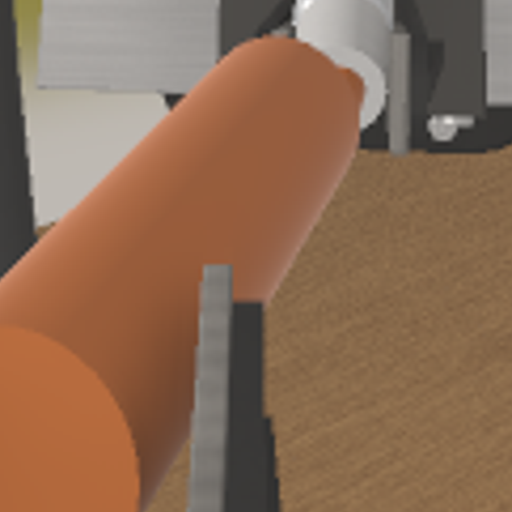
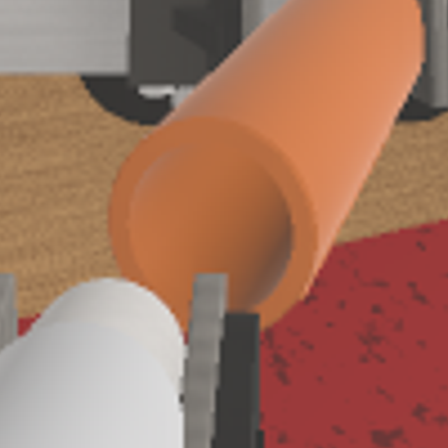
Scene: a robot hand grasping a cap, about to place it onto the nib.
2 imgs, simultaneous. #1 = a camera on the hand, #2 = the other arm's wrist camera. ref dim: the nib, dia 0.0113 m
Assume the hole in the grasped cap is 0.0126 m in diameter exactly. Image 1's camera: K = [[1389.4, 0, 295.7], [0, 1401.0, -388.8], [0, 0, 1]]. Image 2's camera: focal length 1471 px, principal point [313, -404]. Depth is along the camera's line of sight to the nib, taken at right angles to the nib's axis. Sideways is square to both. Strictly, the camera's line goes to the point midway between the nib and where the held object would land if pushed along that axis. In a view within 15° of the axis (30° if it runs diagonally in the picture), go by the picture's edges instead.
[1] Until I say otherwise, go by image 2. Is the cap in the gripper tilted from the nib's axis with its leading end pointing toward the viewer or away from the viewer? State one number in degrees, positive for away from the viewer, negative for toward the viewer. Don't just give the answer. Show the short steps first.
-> Leading end at [209, 229]
50 mm back along its center line: [342, 53]
If it were straight, that would be at [242, 121]
The difference has a component of 102.8 px toward the viewer
At about 9.74 px/mm, that's 102.8 / 9.74 = 10.6 mm
Its rear end leans asin(10.6 / 50) = 12° that way, so its leading end points away from the viewer
So: 12

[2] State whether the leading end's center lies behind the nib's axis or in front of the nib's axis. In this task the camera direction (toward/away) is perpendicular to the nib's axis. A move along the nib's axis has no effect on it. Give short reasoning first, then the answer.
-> Image 2: leading end at [209, 229], nib at [123, 324]
Image 1: leading end at [281, 116], nib at [338, 131]
Let g be the gap along the axis, d the offset away from image 2's camera, and s the offset to the right in image 2
s ≈ 3.4 mm
In image 2 it looks 8.1 mm out along the axis: 0.29 g - 0.96 d + 0.05 s = 8.1
In image 1 it looks -1.0 mm out along the axis: 0.49 g + 0.8 d + 0.34 s = -1.0
Solving: g = 6.1 mm, d = -6.4 mm
So: In front

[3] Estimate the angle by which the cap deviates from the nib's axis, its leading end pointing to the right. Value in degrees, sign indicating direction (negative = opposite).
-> -9
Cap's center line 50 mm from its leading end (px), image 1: [66, 393]
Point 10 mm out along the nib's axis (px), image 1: [335, 185]
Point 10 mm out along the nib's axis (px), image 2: [140, 285]
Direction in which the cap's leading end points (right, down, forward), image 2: [-0.21, -0.04, -0.98]
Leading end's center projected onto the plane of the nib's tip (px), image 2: [203, 249]
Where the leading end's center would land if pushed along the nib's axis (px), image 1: [285, 86]

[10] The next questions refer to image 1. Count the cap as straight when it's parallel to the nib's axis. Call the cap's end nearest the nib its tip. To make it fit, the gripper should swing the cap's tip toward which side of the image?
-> Left
